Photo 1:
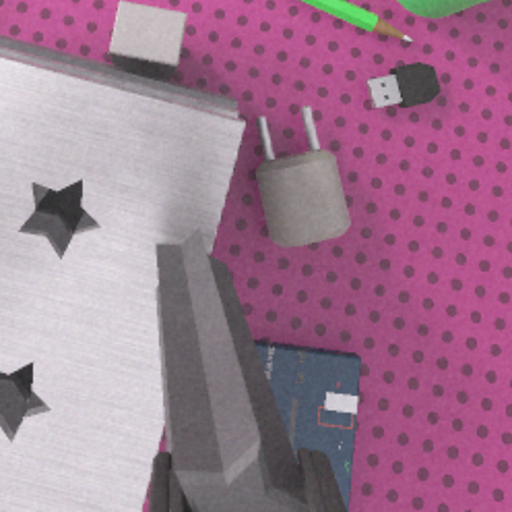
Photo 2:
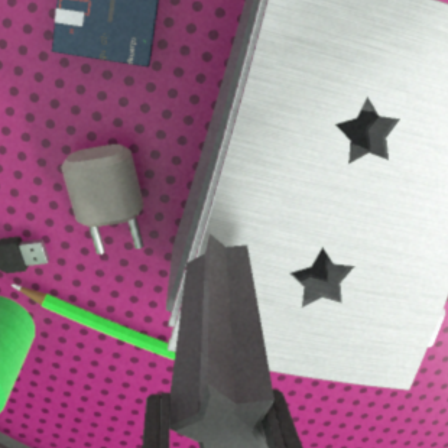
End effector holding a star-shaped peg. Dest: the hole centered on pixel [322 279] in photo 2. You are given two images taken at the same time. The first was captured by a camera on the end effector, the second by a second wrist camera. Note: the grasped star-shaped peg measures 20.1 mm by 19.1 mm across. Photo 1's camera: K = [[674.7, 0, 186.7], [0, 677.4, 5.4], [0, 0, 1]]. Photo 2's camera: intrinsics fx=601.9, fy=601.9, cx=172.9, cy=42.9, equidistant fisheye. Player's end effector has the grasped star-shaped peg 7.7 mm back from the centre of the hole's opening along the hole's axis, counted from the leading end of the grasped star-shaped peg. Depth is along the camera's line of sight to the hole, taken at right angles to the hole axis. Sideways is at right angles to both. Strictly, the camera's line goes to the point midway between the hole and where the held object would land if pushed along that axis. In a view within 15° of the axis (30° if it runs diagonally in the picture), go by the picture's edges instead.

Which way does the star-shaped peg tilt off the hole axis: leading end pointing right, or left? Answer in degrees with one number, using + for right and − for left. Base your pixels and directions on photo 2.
3
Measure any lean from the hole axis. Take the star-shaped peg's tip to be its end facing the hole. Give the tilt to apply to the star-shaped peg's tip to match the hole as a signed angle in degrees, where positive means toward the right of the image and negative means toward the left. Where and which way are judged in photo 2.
-3°
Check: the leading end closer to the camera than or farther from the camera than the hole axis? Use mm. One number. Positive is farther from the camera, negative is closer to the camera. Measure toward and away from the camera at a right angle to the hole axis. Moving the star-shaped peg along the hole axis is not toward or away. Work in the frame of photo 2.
-24.0
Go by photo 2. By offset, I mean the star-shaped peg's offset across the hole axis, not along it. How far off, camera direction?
24.0 mm too close to the camera.
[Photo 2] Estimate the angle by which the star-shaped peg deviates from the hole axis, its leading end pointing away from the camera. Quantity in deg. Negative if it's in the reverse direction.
1
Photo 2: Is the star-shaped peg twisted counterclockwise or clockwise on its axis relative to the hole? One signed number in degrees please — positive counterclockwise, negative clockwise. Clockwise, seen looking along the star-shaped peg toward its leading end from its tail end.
15
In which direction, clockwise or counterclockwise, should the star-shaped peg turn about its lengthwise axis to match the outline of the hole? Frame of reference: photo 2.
Clockwise
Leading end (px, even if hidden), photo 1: (187, 264)
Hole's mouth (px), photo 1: (58, 215)
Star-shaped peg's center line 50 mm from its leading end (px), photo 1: (206, 359)
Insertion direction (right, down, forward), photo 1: [-0.02, 0.01, 1.00]
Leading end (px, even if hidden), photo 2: (219, 262)
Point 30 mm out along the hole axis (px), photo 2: (345, 315)
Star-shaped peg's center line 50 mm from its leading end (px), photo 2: (222, 331)
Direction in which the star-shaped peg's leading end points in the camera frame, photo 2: [0.06, 0.01, 1.00]
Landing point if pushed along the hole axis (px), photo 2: (218, 254)
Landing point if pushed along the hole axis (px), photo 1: (186, 253)
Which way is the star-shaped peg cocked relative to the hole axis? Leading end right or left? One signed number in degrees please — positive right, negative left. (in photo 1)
-3
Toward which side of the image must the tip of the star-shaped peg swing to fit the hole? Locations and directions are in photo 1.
Right
